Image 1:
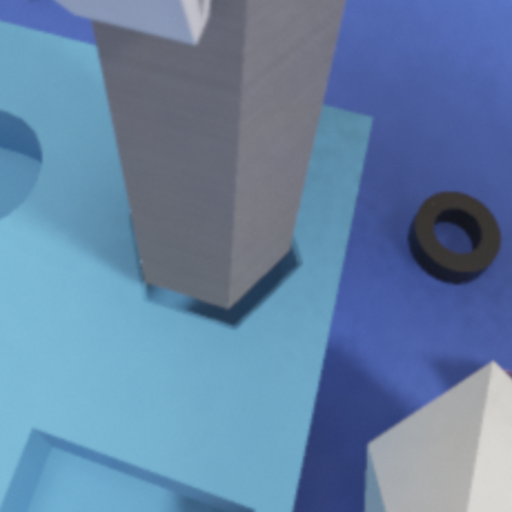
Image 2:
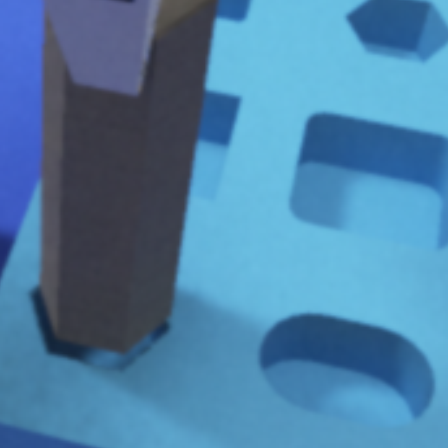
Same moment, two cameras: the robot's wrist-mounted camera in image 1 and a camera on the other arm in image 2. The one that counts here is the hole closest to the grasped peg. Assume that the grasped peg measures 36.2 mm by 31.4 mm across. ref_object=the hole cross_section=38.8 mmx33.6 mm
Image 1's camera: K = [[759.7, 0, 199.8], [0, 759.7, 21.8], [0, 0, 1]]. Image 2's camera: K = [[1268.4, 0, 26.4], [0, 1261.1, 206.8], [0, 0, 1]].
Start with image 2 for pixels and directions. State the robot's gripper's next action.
Move the grasped peg 1 mm left. Then guide it straight in.
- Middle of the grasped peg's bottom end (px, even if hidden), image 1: [208, 227]
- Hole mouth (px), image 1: [213, 237]
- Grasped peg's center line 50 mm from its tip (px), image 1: [208, 110]
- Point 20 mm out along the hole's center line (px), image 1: [213, 199]
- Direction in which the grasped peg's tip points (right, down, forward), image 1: [0.01, 0.60, 0.80]
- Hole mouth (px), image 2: [100, 310]
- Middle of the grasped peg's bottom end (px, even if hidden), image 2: [104, 301]
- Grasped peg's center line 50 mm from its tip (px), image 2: [114, 178]
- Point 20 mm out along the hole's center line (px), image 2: [103, 265]
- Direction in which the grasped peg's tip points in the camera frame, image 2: [0.00, 0.65, 0.76]
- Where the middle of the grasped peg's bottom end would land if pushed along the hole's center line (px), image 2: [104, 311]
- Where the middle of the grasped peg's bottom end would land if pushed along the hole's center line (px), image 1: [208, 235]
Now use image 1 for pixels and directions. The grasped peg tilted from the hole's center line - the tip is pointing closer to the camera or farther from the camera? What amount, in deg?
0°
